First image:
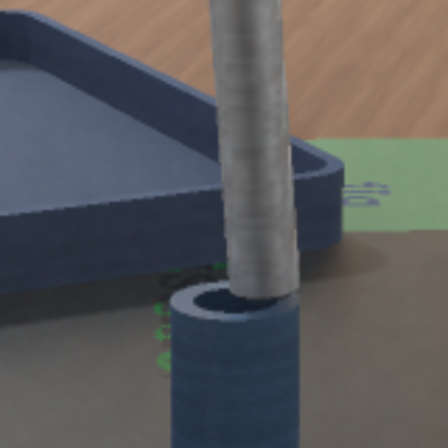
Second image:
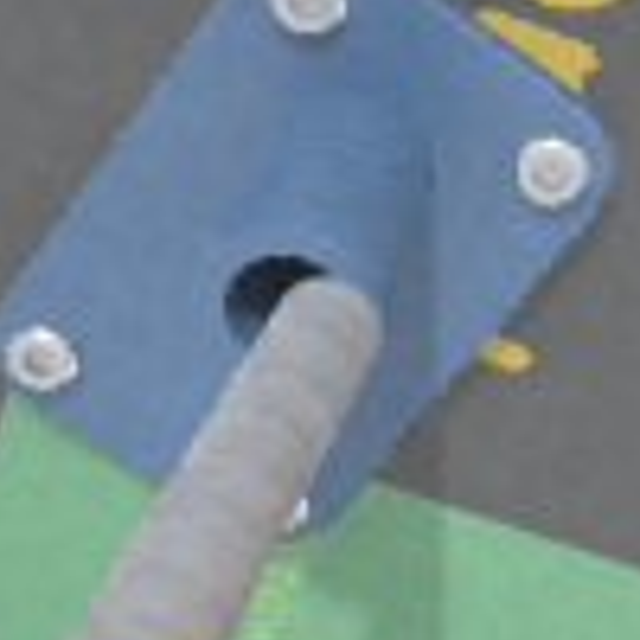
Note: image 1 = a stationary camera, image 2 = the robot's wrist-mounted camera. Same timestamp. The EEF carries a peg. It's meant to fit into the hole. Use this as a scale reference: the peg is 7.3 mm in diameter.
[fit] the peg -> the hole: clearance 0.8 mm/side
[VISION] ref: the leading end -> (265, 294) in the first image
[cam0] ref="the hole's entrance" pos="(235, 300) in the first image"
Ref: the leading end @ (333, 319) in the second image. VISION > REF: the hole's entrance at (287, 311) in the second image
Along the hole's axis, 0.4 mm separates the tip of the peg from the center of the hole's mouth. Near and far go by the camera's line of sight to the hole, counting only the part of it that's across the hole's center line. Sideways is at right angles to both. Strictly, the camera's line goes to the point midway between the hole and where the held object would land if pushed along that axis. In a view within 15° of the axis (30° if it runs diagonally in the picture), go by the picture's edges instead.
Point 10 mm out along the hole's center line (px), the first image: (235, 208)
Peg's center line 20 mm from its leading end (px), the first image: (252, 112)
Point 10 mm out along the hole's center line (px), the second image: (254, 384)
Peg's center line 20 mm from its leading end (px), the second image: (243, 477)
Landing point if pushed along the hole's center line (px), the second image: (334, 316)
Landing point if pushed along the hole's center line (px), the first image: (265, 297)

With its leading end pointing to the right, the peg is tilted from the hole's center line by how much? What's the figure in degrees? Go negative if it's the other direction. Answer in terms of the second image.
+4

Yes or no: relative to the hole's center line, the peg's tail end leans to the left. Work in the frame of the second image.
Yes

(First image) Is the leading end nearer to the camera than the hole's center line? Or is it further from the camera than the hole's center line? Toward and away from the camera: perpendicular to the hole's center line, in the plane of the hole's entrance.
Further

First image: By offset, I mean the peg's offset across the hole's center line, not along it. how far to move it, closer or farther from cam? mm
closer, 1.0 mm
